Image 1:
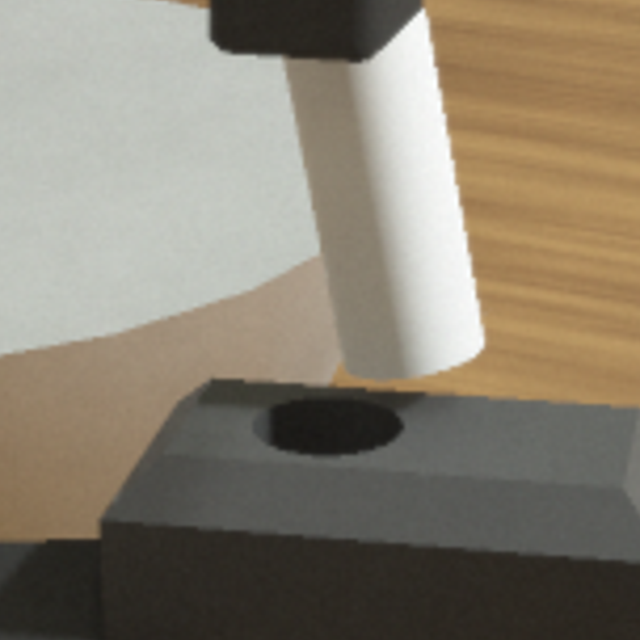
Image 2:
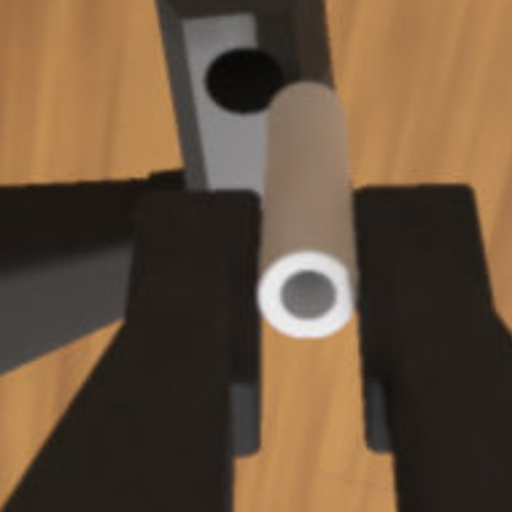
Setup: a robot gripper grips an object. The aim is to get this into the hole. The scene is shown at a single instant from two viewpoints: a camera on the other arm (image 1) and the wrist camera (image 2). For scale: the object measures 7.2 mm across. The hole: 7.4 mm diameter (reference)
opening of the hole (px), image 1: (327, 425)
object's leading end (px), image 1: (413, 353)
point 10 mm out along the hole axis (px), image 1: (327, 230)
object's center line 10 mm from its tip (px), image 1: (377, 163)
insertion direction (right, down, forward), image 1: [-0.01, 0.95, 0.32]
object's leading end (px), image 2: (307, 118)
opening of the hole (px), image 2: (244, 81)
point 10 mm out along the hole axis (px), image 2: (242, 145)
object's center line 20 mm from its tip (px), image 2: (307, 219)
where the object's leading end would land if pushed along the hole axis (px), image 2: (306, 106)
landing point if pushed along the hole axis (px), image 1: (413, 390)
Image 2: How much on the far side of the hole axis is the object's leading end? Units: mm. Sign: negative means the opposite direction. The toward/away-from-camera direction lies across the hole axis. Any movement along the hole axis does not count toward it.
+3
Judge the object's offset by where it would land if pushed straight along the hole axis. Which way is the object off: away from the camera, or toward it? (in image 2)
away
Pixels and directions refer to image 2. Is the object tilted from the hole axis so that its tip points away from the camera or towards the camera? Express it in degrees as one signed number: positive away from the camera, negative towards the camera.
+11
